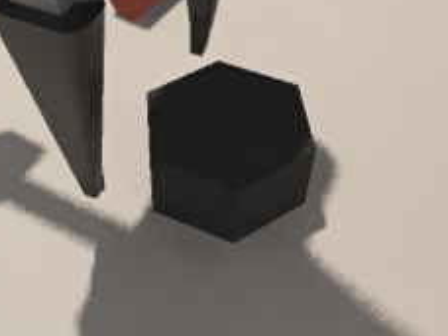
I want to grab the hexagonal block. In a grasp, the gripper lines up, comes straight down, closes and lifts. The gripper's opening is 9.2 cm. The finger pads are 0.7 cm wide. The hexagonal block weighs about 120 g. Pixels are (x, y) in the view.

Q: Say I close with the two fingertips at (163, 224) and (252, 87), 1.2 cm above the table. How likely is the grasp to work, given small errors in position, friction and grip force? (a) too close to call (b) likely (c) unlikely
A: b
